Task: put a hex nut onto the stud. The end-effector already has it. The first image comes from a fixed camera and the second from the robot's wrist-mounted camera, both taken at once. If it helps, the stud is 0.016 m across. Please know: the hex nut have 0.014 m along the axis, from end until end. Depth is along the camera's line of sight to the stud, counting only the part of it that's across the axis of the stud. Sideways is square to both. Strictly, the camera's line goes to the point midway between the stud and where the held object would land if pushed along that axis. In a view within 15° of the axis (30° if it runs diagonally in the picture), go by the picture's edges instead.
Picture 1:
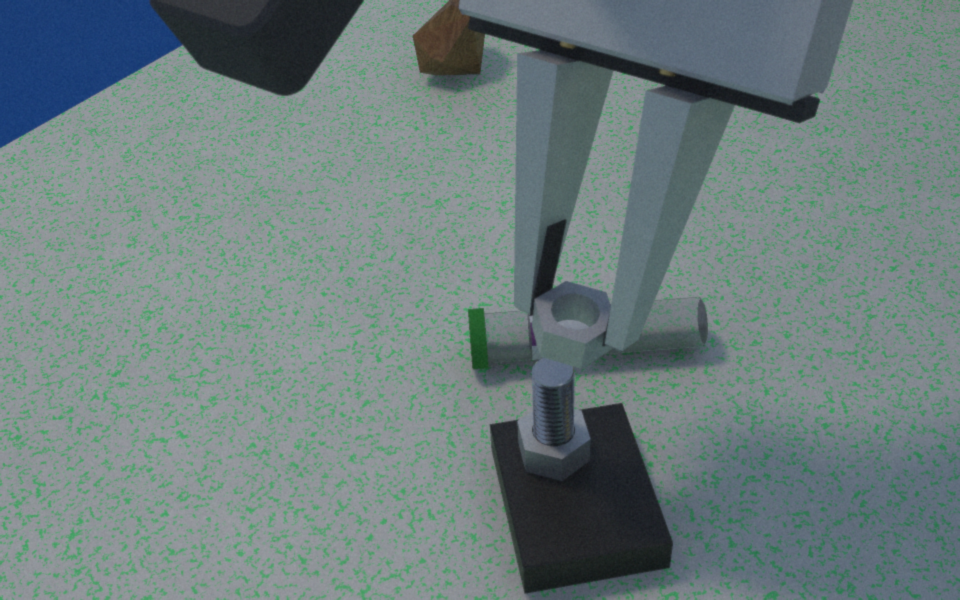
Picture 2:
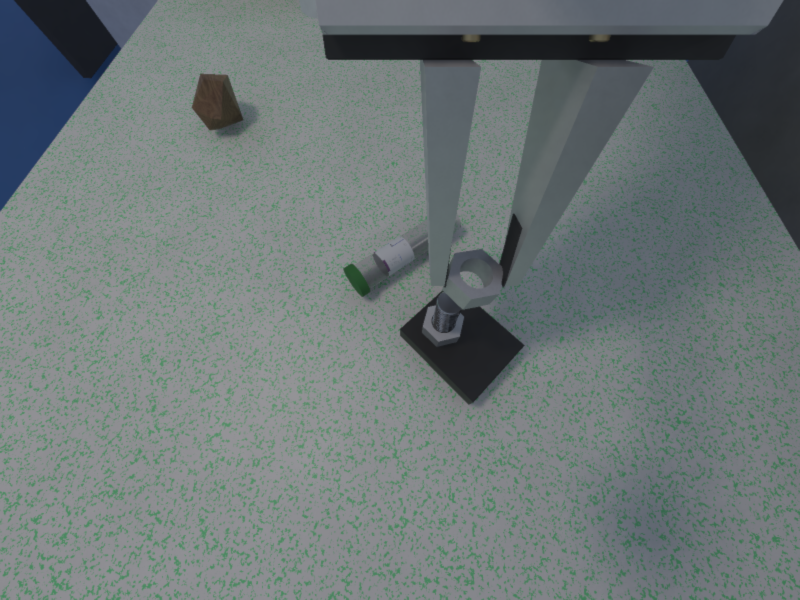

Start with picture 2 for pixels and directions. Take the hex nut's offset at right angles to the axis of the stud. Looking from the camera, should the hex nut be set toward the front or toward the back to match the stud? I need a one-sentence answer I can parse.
It should be set toward the front.
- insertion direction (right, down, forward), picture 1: [0.05, 0.73, 0.68]
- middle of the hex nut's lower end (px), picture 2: (468,285)
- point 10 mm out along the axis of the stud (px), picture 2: (452,294)
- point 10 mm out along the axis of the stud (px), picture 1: (553,351)
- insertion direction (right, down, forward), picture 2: [0.00, 0.41, 0.91]

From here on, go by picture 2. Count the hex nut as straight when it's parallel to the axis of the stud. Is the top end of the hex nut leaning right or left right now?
Right

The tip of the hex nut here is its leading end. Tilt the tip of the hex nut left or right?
Right
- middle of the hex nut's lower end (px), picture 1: (571,337)
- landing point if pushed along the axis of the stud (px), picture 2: (461,300)
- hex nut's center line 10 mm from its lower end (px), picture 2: (474,276)
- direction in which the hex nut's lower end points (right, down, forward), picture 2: [-0.11, 0.40, 0.91]
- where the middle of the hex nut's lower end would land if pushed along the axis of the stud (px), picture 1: (571,375)

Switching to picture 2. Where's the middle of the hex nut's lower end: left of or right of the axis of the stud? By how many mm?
right, 5.9 mm

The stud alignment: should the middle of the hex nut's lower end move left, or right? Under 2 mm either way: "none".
left
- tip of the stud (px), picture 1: (553,370)
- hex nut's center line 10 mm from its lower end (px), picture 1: (574,318)
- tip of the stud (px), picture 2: (450,302)

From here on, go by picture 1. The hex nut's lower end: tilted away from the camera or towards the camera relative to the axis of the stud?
away

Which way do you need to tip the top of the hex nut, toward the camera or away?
away
